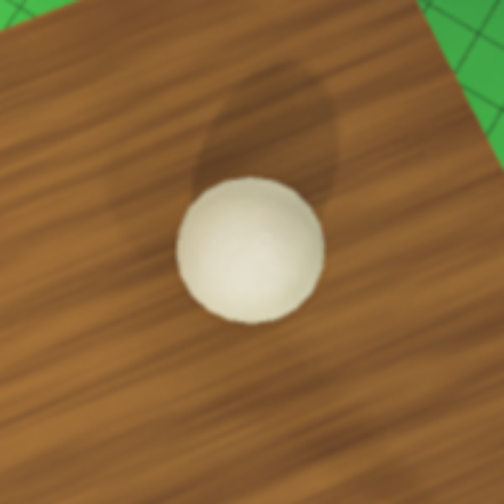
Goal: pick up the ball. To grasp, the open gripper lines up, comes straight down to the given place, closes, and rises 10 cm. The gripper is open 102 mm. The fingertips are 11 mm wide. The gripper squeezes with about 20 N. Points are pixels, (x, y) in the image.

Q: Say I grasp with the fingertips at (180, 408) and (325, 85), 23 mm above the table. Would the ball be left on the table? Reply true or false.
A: false
